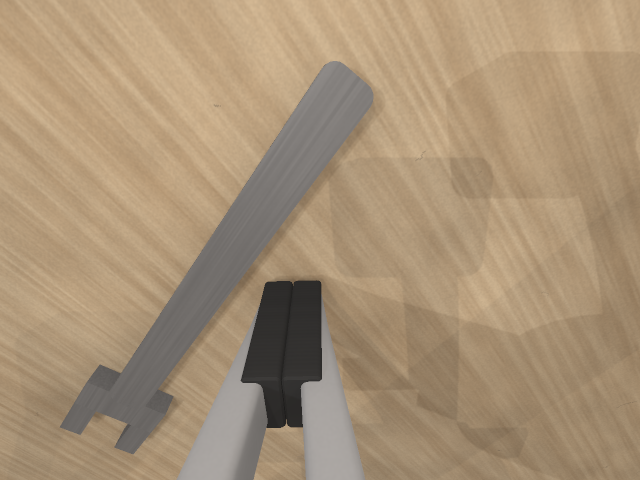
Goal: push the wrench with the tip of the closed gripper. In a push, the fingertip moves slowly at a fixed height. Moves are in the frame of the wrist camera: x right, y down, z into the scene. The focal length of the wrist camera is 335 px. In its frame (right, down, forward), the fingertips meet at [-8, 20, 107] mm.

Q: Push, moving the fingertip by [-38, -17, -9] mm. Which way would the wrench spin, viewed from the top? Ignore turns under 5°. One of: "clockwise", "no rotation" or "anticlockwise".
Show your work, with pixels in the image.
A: The push goes from [294, 301] to [164, 251].
In the image, it goes mostly left.
The center of mass is at [183, 318].
The push's line passes above the center of mass.
Pushing left, above the center of mass, turns it counterclockwise.
Answer: anticlockwise
